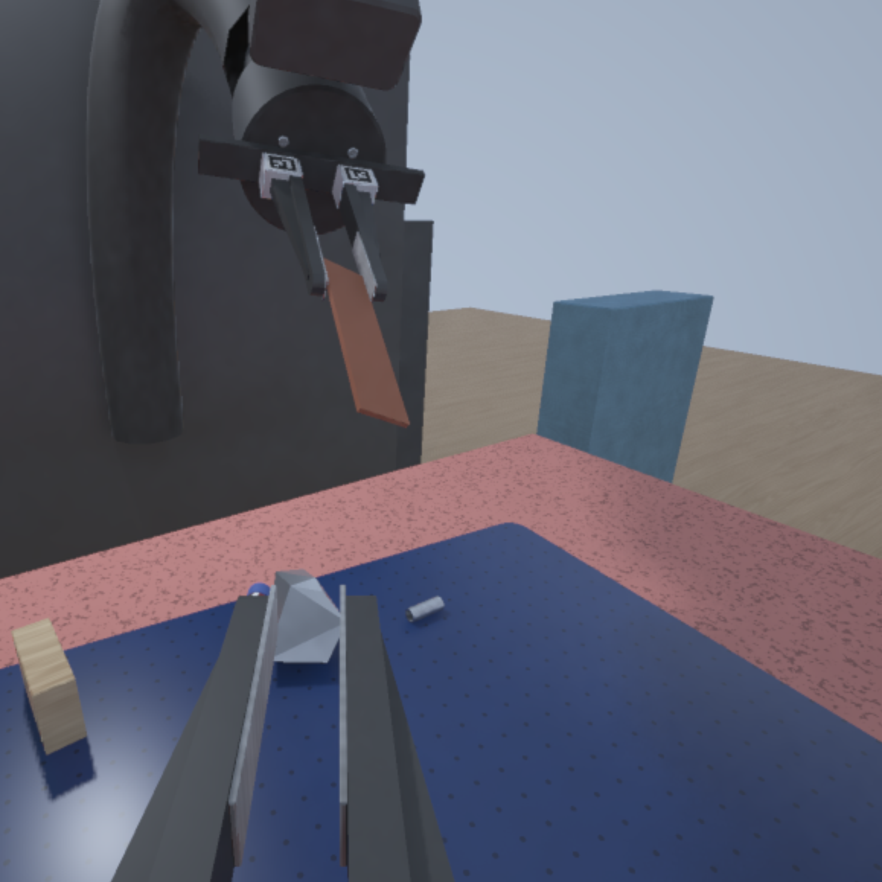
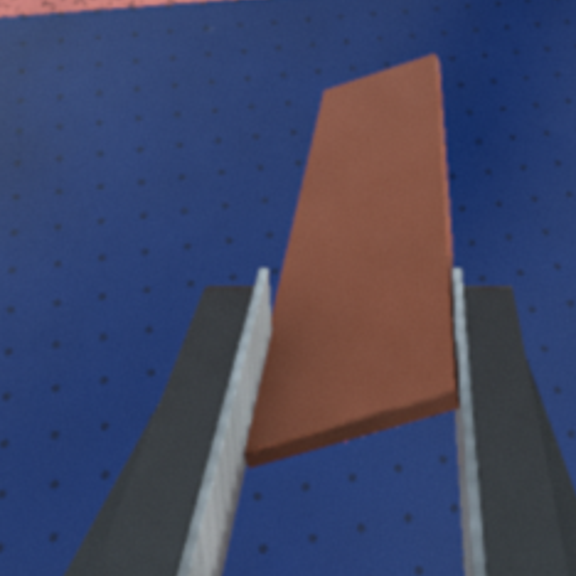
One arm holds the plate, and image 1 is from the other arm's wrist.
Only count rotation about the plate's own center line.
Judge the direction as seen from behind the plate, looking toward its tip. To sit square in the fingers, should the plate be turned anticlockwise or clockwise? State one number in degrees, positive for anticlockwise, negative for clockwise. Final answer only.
-20
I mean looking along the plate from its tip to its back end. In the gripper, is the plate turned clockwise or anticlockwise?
clockwise
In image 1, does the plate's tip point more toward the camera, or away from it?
toward
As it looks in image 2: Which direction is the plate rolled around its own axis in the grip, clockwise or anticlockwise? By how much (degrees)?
anticlockwise, 20°
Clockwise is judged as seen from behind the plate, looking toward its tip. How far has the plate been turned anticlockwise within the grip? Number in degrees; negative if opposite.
20
